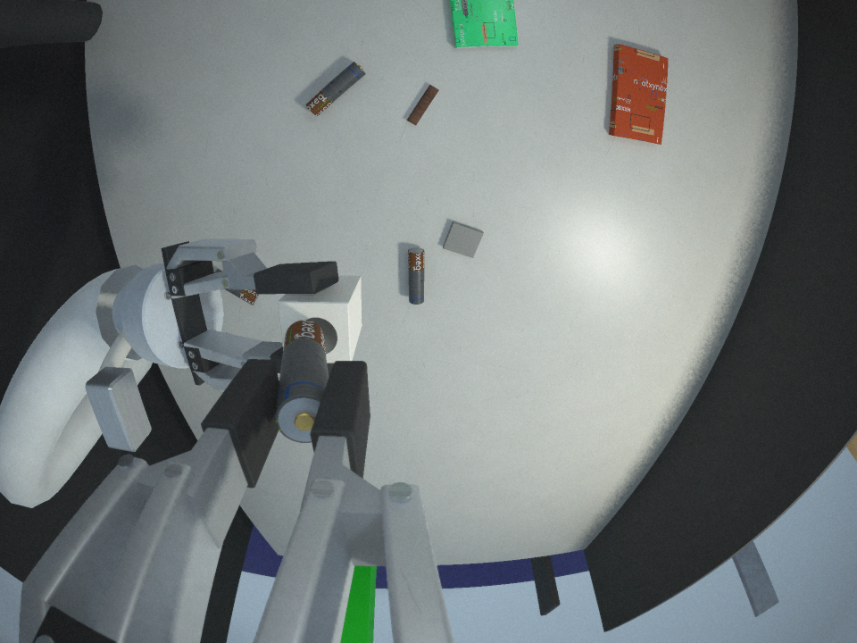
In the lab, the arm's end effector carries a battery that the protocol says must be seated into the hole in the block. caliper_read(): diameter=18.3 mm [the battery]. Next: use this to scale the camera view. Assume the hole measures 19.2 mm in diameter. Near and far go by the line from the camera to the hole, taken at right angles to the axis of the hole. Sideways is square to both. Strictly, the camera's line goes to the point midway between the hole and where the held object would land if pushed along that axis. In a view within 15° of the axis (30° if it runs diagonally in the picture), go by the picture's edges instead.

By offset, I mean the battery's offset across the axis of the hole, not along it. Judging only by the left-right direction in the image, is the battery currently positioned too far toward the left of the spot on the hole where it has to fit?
Yes
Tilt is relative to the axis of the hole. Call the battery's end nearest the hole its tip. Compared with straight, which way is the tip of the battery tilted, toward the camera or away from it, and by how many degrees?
Away from the camera, 8°
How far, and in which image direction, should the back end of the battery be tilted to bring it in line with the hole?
11° to the left
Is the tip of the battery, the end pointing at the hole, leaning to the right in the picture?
No
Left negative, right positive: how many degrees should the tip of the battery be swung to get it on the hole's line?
11°
